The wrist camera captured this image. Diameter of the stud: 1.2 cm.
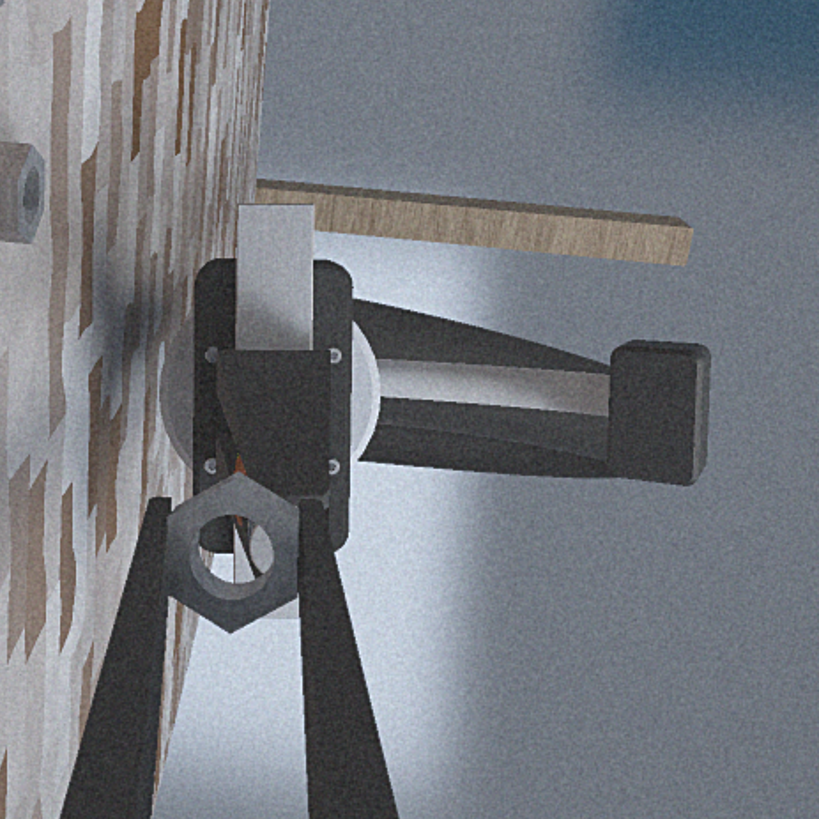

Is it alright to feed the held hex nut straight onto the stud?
No. Tilt the held hex nut's rear end 4.9° right, pivoting on its leading end. Shift the held hex nut 7.7 mm right and 3.4 mm down in the image. Then slide it straight on.
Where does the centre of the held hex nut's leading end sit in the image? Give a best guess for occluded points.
(237, 543)
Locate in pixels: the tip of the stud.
(283, 546)
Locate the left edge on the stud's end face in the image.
(249, 546)
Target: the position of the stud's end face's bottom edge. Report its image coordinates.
(283, 580)
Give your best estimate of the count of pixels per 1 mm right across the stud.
5.9
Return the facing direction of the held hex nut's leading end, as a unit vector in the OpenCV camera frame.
[0.08, 0.04, 1.00]
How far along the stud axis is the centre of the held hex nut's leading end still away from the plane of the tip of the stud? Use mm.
Hard to tell from nearly end-on: about 0 to 19 mm. A look from the side would settle it.
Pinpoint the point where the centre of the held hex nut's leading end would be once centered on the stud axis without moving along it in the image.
(287, 565)
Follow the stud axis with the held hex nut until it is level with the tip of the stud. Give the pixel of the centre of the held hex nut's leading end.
(237, 525)
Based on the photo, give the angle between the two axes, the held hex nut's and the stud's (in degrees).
4.9°
